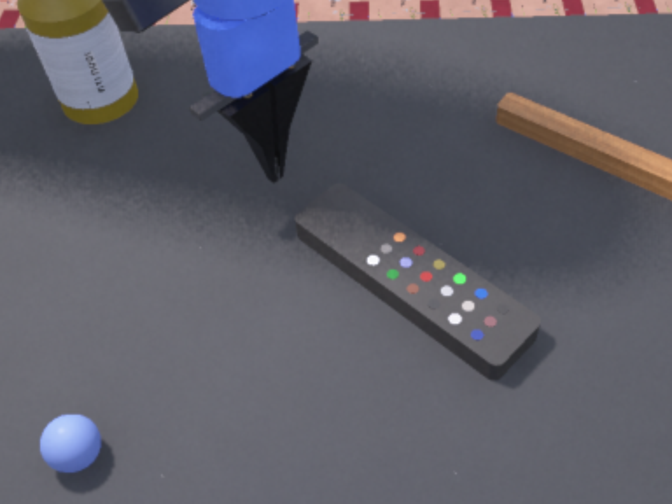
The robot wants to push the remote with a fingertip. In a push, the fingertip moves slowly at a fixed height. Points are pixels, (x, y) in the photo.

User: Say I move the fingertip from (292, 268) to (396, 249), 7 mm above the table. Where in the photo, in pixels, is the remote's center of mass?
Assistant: (410, 274)

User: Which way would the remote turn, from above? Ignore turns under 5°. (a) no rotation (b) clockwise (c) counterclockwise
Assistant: b
